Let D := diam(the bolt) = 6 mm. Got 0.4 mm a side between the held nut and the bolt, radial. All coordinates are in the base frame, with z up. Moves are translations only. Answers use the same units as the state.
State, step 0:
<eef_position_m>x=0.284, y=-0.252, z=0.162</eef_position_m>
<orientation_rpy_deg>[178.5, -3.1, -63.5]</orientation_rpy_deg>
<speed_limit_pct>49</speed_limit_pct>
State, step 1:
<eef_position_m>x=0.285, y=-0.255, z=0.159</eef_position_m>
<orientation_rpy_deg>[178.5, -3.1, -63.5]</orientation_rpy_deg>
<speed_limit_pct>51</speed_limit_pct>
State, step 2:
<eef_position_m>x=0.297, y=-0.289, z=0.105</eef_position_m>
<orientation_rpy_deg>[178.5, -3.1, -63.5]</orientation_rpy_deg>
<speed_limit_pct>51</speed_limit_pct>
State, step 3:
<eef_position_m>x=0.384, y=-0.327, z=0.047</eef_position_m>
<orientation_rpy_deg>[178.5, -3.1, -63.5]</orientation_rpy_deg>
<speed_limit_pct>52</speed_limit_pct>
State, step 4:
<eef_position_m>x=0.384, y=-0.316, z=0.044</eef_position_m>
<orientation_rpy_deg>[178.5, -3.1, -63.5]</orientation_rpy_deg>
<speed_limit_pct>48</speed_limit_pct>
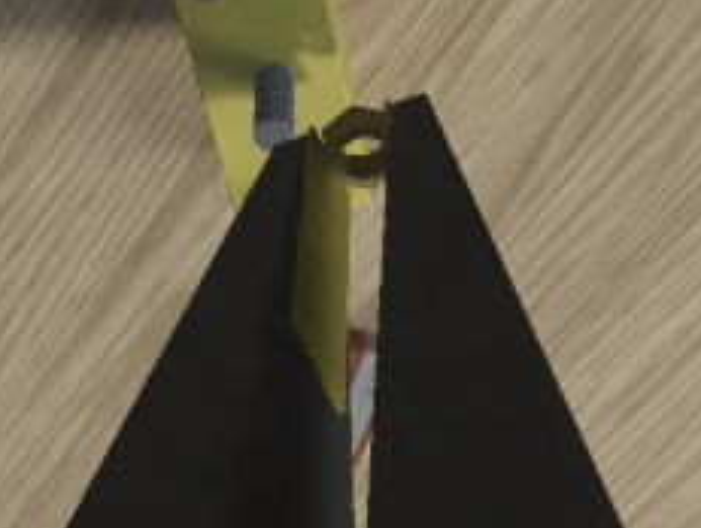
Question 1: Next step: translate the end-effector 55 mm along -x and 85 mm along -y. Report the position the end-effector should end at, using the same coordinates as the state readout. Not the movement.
x=0.329, y=-0.401, z=0.044
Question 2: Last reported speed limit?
48%
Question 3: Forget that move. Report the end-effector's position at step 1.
x=0.285, y=-0.255, z=0.159
